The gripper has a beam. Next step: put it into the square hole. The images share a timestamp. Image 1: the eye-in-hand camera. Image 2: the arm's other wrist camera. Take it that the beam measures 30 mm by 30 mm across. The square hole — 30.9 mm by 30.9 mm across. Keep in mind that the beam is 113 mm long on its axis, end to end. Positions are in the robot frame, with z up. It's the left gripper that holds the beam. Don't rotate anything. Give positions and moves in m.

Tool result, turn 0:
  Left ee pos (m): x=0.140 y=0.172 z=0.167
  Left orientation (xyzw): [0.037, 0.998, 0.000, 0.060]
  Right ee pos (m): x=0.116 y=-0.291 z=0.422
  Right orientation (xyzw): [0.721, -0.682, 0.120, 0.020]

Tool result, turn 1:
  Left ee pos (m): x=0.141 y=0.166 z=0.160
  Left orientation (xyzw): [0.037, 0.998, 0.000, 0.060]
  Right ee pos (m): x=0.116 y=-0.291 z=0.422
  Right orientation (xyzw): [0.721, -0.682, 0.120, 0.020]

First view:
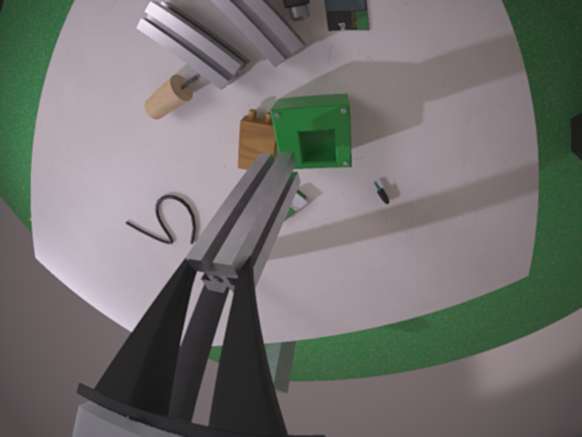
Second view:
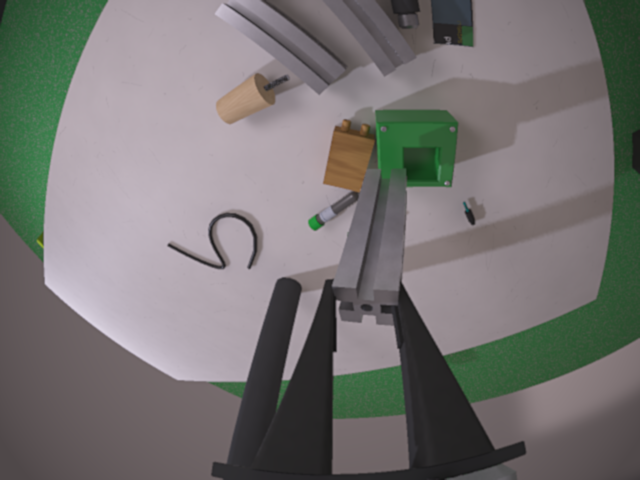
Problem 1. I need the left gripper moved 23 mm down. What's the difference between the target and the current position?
x=0.000 y=0.000 z=-0.023

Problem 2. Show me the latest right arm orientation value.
[0.721, -0.682, 0.120, 0.020]
